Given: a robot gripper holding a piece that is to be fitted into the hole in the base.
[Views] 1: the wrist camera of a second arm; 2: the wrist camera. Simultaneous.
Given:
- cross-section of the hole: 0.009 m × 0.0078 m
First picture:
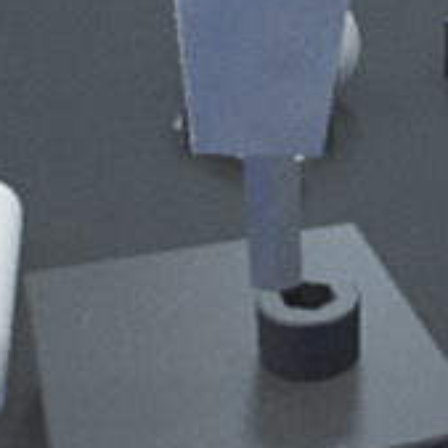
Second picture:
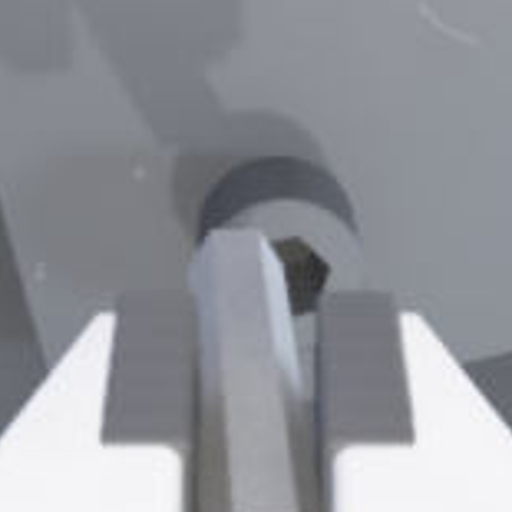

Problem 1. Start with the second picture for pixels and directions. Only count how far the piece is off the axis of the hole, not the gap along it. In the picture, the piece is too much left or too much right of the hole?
Too much left

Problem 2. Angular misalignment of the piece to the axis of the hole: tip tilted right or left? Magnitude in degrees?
left, 0.3°

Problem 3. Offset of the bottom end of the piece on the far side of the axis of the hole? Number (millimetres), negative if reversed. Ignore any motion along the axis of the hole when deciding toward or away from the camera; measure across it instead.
-5.0

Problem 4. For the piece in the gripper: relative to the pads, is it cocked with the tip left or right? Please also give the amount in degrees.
left, 3.6°

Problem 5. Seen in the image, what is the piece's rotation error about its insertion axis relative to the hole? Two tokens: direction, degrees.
clockwise 13.0

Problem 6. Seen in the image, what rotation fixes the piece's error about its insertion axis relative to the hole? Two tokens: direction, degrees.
anticlockwise 13.0

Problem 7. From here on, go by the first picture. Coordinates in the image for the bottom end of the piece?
(276, 280)

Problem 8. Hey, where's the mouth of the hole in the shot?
(308, 295)

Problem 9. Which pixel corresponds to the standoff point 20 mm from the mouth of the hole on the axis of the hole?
(304, 172)

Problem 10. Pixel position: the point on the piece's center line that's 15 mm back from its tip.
(272, 184)

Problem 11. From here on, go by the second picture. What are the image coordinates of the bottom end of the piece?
(234, 264)

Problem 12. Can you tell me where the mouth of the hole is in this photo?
(283, 279)

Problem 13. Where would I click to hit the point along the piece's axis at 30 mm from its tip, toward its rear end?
(255, 466)

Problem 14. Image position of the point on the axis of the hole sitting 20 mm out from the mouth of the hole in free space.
(301, 400)

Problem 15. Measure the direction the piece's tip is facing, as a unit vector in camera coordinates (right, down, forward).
[-0.06, -0.21, 0.98]

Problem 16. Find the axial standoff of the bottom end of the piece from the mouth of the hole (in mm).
5.6 mm

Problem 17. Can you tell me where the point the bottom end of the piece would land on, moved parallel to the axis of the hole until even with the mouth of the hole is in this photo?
(232, 235)

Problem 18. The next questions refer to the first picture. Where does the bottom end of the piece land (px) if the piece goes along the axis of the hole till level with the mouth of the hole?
(277, 314)

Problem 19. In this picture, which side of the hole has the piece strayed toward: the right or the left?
It has strayed toward the left.

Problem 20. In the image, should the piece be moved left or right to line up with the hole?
Right
